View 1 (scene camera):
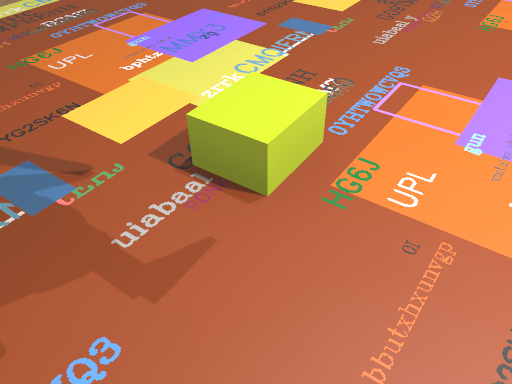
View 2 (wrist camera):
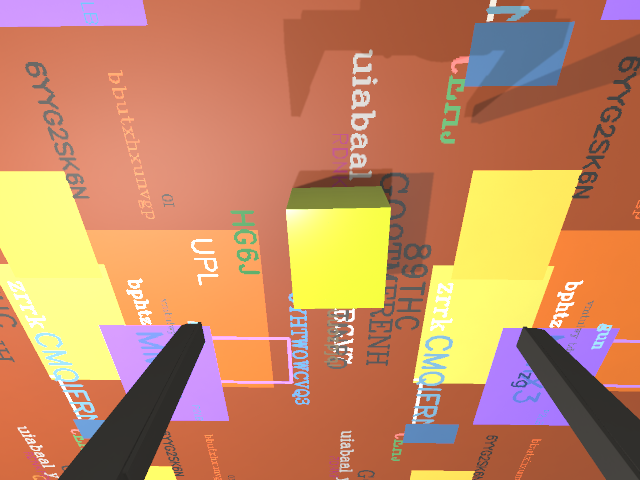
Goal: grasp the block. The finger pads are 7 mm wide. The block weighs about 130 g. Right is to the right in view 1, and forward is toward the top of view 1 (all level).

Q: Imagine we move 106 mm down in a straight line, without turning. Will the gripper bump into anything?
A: No
